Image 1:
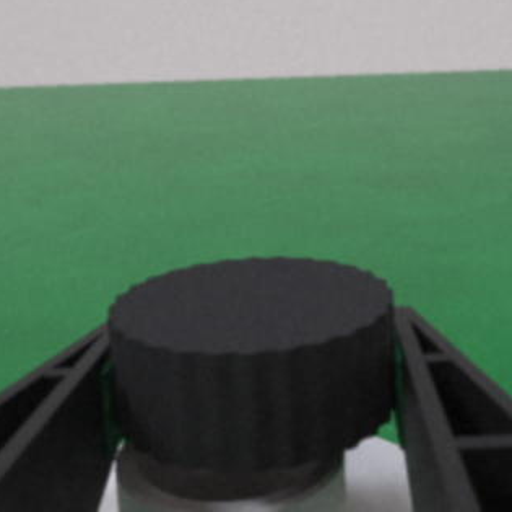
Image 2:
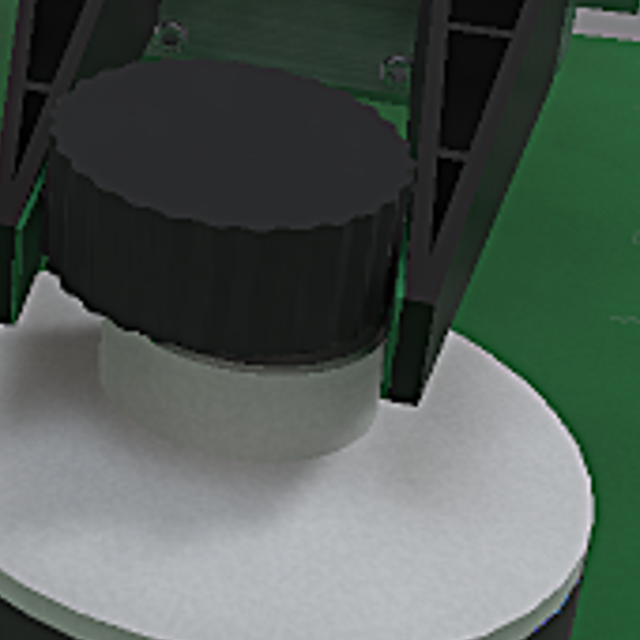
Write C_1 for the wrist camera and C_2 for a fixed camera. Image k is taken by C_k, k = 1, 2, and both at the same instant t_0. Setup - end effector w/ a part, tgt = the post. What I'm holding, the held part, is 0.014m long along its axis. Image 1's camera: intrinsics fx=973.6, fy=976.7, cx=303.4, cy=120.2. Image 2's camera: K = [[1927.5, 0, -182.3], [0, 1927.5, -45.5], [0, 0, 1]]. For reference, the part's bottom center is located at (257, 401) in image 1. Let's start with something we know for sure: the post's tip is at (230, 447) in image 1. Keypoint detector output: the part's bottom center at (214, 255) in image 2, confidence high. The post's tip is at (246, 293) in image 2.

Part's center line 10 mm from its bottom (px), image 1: (253, 327)
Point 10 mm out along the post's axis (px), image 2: (256, 208)
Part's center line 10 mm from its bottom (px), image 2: (225, 170)
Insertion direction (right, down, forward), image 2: [-0.02, 0.94, 0.35]
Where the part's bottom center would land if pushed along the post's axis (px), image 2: (210, 298)
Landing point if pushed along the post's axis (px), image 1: (258, 437)

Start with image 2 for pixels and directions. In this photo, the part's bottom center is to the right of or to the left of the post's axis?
Left

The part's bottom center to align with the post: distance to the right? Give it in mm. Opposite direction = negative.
3.6

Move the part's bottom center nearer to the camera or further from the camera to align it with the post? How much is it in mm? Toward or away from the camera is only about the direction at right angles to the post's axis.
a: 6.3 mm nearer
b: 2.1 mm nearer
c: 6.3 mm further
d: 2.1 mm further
d

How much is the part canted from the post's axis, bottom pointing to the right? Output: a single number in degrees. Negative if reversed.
-1

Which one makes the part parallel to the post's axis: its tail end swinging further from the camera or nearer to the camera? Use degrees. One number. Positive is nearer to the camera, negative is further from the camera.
-3

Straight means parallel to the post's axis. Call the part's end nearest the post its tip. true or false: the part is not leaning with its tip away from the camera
false

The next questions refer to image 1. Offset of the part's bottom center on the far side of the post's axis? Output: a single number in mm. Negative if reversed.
2.0

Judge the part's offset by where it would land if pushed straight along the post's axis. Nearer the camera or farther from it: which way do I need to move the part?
Nearer the camera.
